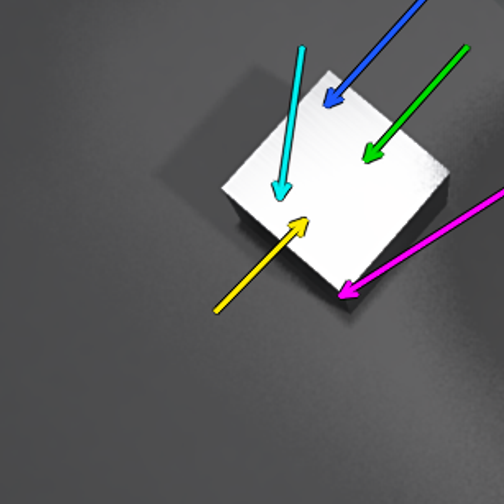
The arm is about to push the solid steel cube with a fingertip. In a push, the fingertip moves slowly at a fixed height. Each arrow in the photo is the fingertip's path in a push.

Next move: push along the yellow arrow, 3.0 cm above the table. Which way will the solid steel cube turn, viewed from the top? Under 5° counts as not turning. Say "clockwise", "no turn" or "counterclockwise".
no turn
